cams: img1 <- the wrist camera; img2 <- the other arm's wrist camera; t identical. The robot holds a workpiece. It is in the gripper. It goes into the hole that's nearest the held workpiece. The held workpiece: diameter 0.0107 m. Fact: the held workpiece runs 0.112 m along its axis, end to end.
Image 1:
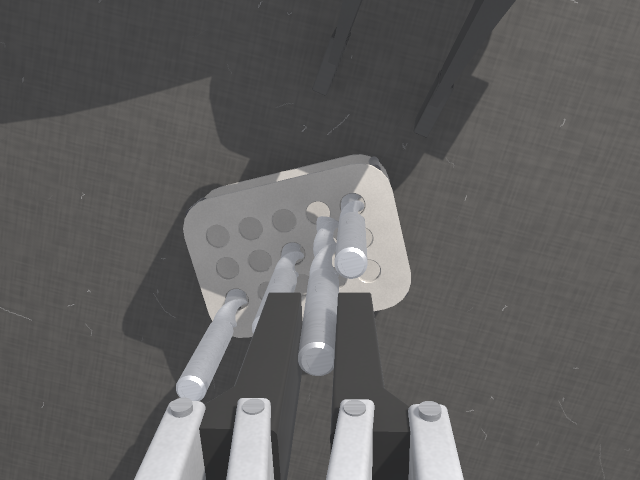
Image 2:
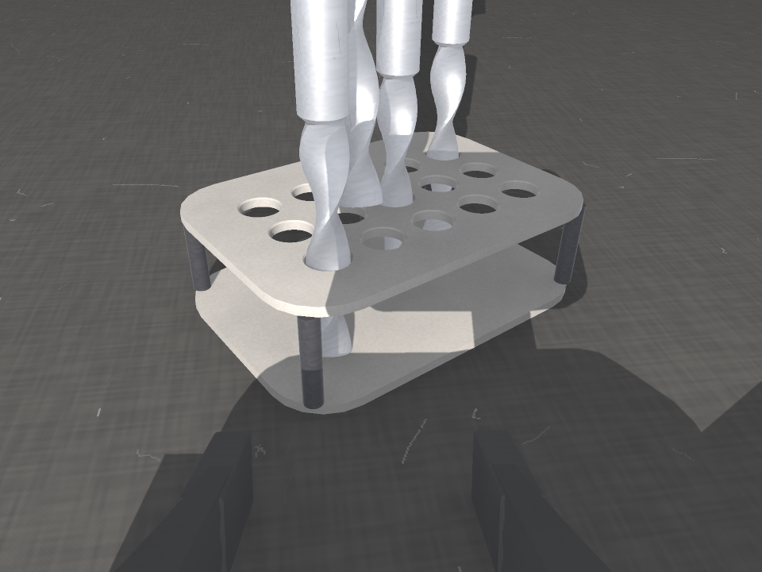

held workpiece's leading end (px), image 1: [328, 222]
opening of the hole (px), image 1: [317, 213]
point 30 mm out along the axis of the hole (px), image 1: [313, 230]
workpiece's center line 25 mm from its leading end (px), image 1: [326, 242]
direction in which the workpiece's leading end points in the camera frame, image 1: [0.05, -0.35, 0.93]
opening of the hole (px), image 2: [383, 237]
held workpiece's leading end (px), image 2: [360, 203]
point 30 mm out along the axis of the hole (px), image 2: [385, 118]
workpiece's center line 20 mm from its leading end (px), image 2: [356, 119]
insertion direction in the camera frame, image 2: [-0.01, 0.84, 0.55]
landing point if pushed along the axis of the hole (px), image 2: [360, 239]
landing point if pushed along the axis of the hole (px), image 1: [329, 216]
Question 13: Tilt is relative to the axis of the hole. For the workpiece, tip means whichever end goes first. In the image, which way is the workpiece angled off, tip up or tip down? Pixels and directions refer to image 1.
Tip up
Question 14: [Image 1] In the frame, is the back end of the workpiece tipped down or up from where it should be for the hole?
down
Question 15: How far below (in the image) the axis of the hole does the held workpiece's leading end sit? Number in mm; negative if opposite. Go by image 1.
1.5
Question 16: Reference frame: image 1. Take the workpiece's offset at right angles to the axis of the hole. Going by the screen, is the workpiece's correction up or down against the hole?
The correction is up on the screen.
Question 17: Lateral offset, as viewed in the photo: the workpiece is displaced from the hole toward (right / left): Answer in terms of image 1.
Right
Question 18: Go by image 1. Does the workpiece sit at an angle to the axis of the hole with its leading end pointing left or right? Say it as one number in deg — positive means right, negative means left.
-1
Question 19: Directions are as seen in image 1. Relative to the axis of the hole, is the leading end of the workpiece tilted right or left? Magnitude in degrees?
1 degree left
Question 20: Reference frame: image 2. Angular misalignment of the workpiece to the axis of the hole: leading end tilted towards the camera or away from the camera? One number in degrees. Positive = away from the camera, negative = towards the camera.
-4
